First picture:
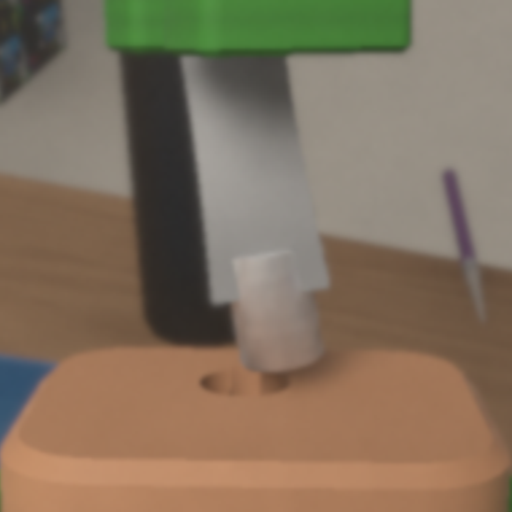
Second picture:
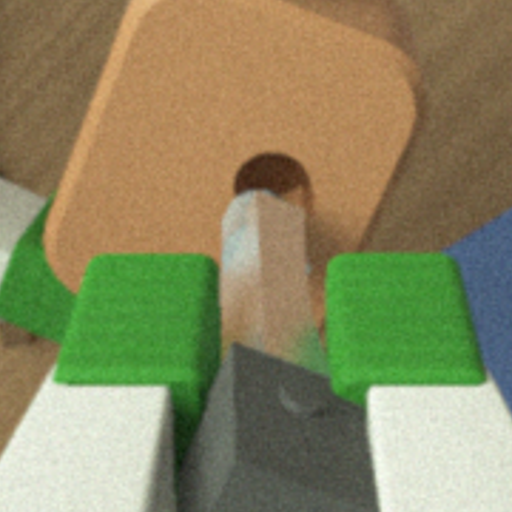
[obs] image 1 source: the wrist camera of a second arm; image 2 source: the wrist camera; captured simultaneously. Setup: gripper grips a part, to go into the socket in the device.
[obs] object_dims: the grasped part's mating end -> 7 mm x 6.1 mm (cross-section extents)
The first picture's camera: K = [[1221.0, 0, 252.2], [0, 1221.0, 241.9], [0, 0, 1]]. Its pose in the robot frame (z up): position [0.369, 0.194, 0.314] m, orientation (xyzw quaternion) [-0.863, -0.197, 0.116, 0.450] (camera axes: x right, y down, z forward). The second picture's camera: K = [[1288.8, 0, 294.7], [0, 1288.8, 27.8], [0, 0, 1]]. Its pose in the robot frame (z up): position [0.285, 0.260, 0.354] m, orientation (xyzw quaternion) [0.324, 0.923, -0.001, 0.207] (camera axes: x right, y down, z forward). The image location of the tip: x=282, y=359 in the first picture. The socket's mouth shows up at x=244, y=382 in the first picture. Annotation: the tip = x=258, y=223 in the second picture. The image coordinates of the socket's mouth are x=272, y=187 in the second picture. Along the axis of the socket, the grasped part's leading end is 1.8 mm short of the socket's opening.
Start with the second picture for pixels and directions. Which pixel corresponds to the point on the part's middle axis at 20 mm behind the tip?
x=263, y=317
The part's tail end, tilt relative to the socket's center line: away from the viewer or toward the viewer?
toward
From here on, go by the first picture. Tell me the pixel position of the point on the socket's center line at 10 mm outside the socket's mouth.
x=245, y=249
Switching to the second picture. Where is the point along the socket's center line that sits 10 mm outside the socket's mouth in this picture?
x=267, y=243
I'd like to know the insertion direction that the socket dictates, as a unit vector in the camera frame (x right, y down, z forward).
[0.02, -0.32, 0.95]
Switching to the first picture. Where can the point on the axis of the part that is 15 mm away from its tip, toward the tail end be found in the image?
x=251, y=157
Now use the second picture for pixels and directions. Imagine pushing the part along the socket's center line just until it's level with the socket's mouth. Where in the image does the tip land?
x=259, y=213
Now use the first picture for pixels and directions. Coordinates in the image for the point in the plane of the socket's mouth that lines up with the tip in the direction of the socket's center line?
x=282, y=383
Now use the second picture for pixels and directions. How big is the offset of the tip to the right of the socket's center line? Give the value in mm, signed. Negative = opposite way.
-0.9
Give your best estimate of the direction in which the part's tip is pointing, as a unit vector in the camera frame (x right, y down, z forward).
[-0.05, -0.18, 0.98]
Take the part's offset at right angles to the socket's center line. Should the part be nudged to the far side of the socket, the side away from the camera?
No
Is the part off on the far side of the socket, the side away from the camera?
Yes
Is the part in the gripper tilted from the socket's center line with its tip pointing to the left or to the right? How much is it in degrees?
left, 3 deg
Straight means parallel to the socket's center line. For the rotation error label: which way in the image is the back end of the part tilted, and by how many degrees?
Right, 3°
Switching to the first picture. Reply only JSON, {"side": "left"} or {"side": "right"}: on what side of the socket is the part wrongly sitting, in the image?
{"side": "right"}
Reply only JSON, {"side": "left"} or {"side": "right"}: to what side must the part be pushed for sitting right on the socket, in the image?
{"side": "left"}
